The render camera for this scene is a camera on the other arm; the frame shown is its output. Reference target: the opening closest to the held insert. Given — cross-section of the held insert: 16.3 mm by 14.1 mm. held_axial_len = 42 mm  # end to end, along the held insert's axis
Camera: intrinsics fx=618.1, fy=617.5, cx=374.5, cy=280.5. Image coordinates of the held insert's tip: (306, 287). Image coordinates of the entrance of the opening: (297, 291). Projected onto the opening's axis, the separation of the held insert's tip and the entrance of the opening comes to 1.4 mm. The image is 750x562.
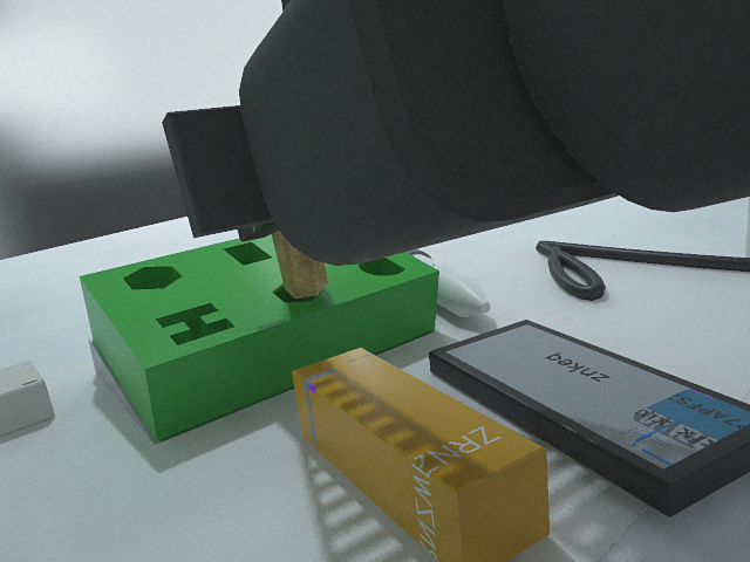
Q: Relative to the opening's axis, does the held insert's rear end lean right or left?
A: Left

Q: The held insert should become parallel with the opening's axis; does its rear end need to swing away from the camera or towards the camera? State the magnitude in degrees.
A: Away, 6°

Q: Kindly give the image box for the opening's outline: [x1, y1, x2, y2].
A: [275, 281, 319, 301]

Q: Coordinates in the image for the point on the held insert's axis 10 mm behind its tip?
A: (301, 265)

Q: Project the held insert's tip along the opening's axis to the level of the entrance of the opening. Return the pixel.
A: (306, 290)

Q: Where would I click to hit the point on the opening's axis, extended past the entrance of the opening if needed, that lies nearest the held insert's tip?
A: (297, 288)

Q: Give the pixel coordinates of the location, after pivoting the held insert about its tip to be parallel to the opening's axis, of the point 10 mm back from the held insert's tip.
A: (305, 263)
